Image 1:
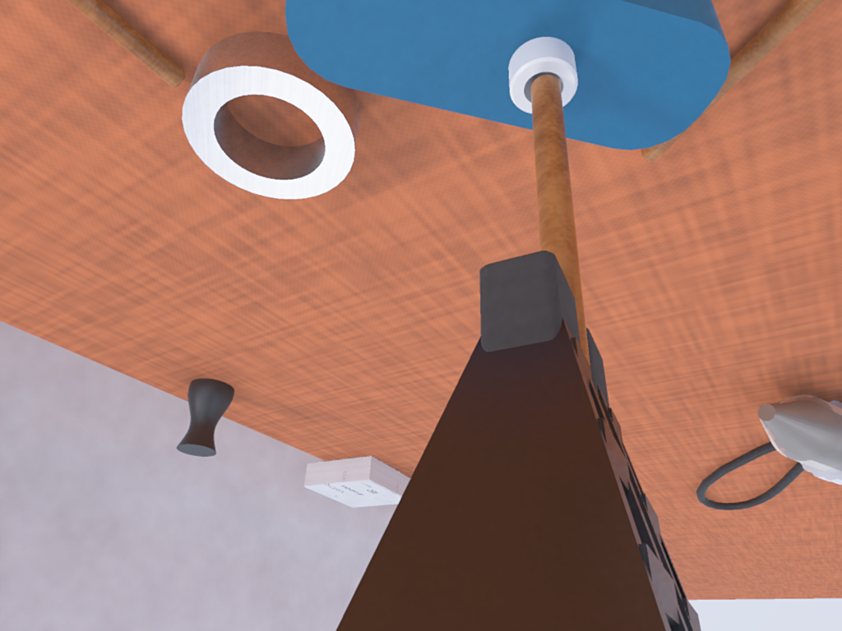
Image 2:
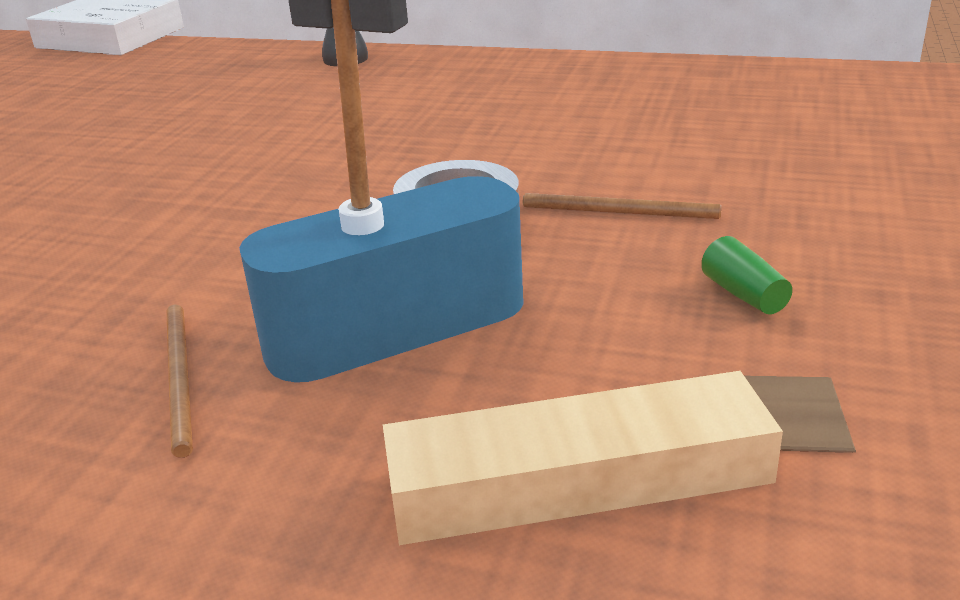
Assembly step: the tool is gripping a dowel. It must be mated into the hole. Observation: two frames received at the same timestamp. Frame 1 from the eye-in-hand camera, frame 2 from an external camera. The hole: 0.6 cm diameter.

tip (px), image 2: (361, 205)
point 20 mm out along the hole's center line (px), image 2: (349, 125)
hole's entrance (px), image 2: (360, 205)
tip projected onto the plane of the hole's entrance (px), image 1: (545, 84)
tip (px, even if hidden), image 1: (545, 85)
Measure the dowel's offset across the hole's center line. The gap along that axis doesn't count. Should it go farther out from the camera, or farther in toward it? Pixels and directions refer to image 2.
Farther out from the camera, 0.7 mm.
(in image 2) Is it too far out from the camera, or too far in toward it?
Too far in toward the camera, 0.7 mm.
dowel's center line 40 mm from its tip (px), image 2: (345, 37)
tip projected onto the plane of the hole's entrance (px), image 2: (361, 206)
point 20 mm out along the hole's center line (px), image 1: (552, 184)
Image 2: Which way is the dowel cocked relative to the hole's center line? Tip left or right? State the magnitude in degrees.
left, 2 degrees
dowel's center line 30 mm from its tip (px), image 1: (557, 234)
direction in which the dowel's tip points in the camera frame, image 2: [0.02, 0.84, 0.54]
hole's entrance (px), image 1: (543, 88)
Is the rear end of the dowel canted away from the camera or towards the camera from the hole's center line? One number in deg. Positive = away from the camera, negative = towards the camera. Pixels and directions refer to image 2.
-1
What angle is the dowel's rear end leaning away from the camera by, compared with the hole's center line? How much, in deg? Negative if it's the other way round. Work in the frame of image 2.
-1
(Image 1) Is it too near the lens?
Yes
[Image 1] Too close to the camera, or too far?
Too close.
